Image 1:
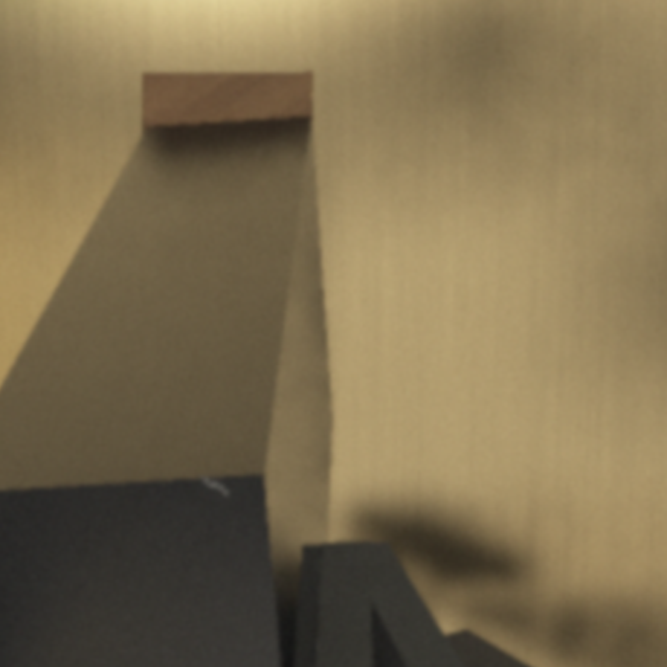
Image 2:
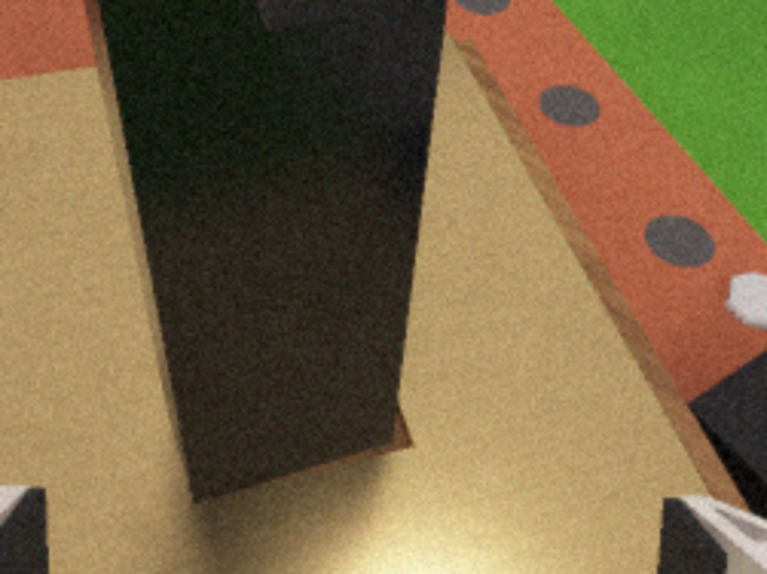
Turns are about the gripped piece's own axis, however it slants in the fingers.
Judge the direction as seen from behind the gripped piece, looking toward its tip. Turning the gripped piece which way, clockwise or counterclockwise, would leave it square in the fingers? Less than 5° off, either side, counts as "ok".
ok
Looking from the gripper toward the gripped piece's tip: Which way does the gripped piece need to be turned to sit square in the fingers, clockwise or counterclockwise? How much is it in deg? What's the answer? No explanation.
2.8° clockwise
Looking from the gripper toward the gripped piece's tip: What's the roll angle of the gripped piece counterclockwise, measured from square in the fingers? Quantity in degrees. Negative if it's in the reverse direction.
2.8
